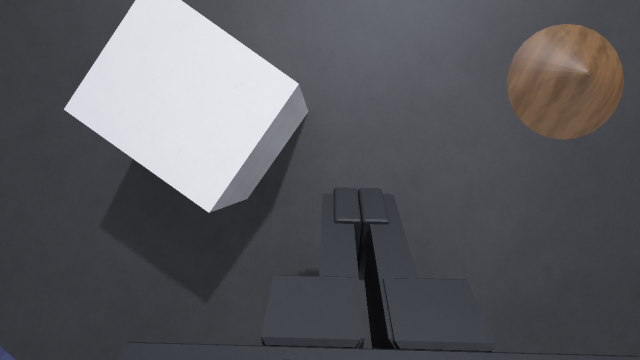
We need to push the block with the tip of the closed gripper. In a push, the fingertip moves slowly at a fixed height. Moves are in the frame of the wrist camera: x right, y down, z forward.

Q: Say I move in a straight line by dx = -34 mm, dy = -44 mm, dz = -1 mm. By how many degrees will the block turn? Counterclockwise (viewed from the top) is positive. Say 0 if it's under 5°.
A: 28

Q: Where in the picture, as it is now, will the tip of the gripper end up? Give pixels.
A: (260, 93)

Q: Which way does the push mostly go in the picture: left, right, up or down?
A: up

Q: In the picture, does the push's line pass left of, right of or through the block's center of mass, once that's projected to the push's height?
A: Right of it
